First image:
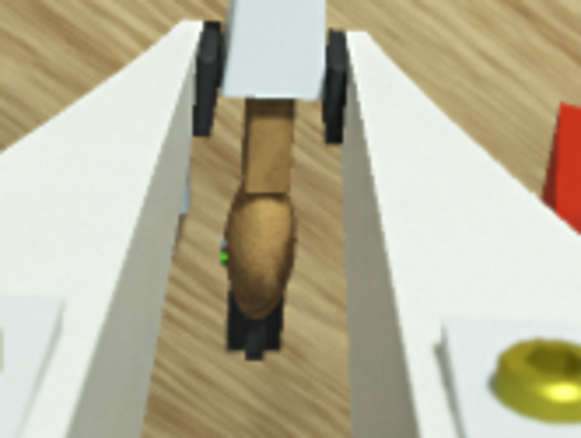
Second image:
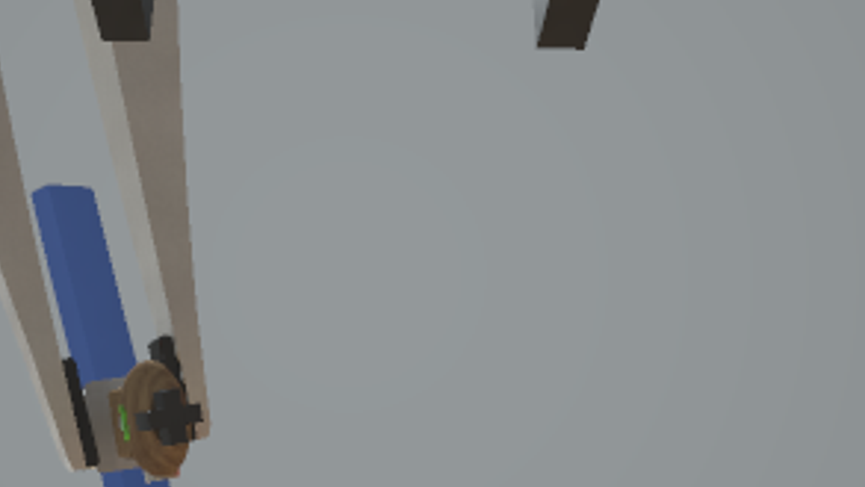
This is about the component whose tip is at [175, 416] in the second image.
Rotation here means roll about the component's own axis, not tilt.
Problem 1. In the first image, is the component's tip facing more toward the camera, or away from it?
Away
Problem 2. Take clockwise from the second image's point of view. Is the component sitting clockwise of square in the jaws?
Yes
